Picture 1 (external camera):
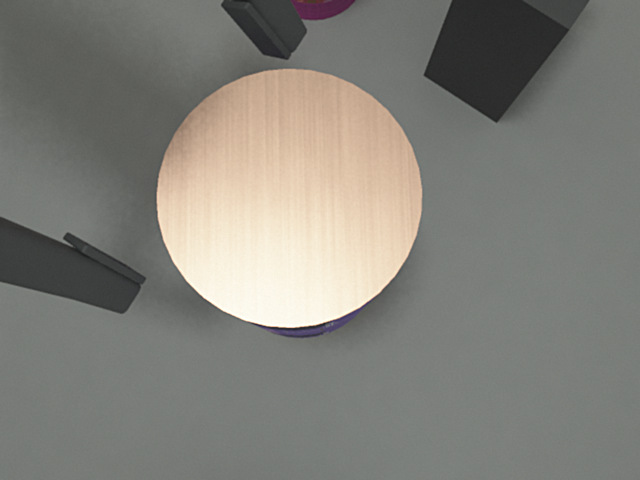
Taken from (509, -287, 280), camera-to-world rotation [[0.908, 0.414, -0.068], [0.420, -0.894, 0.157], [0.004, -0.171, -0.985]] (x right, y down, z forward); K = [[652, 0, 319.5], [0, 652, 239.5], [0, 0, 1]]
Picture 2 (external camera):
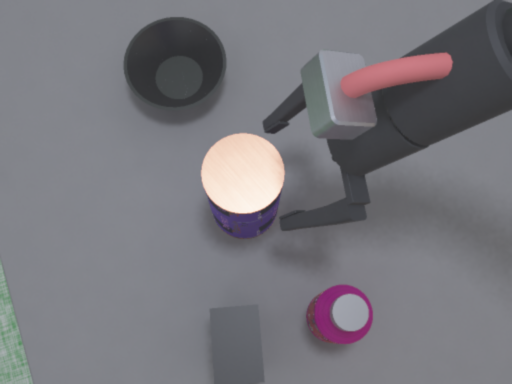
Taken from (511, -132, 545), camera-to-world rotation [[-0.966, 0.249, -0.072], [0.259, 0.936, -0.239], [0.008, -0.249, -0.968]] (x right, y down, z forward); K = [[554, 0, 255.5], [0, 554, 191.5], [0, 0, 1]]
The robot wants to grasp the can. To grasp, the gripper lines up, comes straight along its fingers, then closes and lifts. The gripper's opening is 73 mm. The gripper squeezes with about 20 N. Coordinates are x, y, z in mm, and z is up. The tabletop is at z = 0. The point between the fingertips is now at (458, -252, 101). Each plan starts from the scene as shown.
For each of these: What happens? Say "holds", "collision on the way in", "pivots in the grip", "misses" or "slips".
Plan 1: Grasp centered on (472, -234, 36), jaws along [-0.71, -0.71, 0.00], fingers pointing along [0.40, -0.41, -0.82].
slips
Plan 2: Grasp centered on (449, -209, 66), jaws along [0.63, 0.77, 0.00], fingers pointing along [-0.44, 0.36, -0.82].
collision on the way in
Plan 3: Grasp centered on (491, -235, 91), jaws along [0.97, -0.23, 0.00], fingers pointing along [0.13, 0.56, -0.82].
holds
